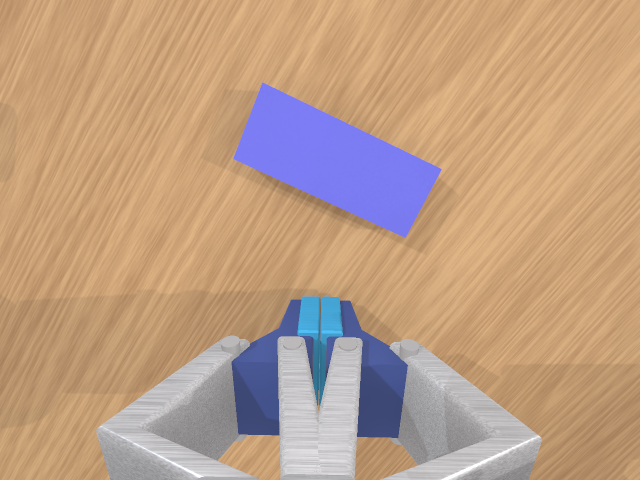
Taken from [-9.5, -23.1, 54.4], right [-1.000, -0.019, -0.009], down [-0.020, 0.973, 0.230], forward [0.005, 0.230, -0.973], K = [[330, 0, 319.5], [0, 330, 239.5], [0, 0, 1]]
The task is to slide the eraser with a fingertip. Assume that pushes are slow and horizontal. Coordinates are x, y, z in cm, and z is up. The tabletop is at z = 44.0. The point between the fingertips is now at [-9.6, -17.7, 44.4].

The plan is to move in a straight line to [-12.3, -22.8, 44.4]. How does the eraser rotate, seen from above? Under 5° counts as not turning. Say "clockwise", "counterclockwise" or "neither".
counterclockwise
